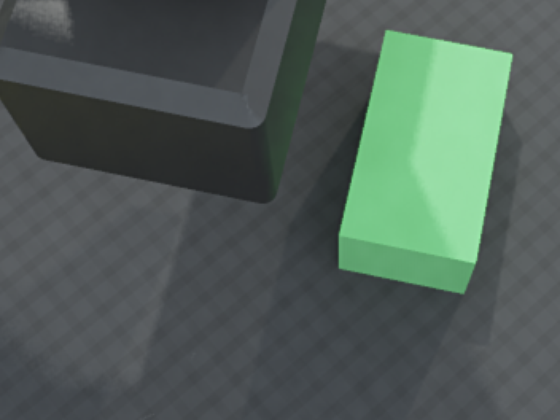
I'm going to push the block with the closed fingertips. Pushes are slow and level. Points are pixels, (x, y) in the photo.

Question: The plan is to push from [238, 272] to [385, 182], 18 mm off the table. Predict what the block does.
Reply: It slides, and turns counterclockwise by about 15° (seen from above).
